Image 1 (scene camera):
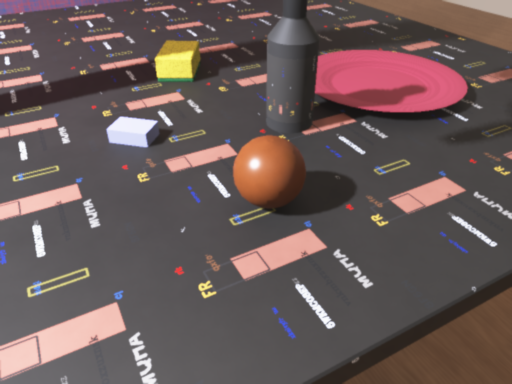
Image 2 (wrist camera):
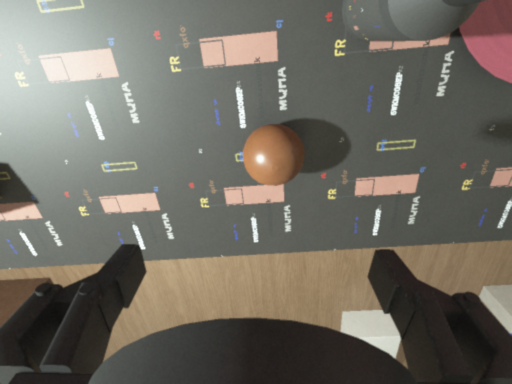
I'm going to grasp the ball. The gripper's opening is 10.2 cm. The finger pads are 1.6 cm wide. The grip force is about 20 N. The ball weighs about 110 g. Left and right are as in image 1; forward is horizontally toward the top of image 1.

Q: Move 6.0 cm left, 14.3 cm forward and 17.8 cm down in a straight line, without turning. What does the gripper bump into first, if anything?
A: Nothing
